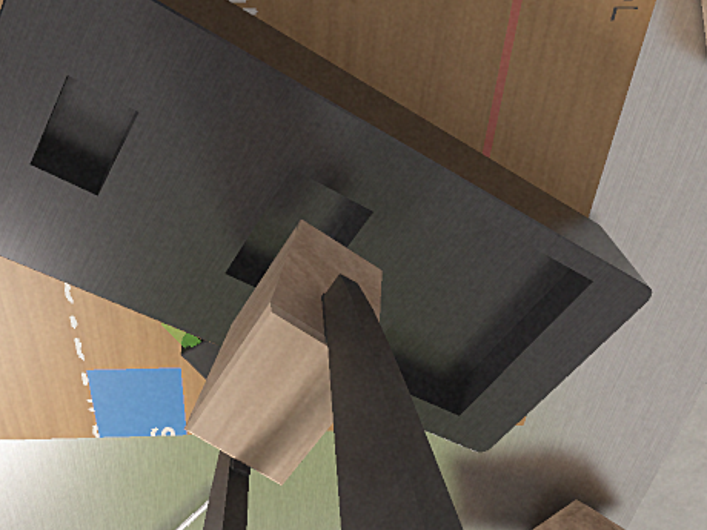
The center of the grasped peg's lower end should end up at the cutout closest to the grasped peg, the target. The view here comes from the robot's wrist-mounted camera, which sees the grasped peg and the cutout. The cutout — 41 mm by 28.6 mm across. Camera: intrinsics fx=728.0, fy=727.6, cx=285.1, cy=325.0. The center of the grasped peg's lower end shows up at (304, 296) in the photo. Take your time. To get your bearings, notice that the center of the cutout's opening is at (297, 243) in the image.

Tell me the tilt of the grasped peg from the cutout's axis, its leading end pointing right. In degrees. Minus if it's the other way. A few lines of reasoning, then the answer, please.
Leading end at (304, 296)
50 mm back along its center line: (279, 387)
If it were straight, that would be at (322, 422)
The difference has a component of 36.9 px left
At about 4.41 px/mm, that's 36.9 / 4.41 = 8.4 mm
Its tail end leans asin(8.4 / 50) = 10° that way, so its leading end points right
So: +10

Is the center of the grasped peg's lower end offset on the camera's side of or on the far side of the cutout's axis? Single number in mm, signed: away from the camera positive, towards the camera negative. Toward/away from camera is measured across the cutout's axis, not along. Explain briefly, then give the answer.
Leading end at (304, 296), cutout at (297, 243)
Gap along the axis ≈ 23.7 mm
Pushed straight in, it lands at (298, 252)
Its miss has a component of 9.1 px away from the camera
Scale that way ≈ 2.76 px/mm
Offset = 9.1 / 2.76 = 3.3 mm
So: +3.3

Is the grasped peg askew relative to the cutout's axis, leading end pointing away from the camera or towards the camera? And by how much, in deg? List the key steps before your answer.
Leading end at (304, 296)
50 mm back along its center line: (279, 387)
If it were straight, that would be at (322, 422)
The difference has a component of 34.3 px towards the camera
At about 3.18 px/mm, that's 34.3 / 3.18 = 10.8 mm
Its tail end leans asin(10.8 / 50) = 12° that way, so its leading end points away from the camera
So: Away, 12°

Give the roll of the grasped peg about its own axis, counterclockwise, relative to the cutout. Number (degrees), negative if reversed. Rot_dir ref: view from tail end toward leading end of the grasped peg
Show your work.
Across its leading end, its midline runs from (269, 274) to (339, 318)
Matched to the cutout, that would run from (269, 274) to (339, 318)
So it's rolled about 0°
So: 0

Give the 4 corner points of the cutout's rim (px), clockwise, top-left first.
(292, 168), (373, 211), (301, 308), (224, 273)

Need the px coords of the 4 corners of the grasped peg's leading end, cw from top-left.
(303, 223), (376, 269), (306, 363), (238, 321)

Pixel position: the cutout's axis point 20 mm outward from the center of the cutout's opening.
(302, 279)

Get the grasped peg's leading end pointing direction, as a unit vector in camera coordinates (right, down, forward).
[0.14, -0.44, 0.89]

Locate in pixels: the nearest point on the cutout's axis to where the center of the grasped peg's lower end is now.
(303, 287)
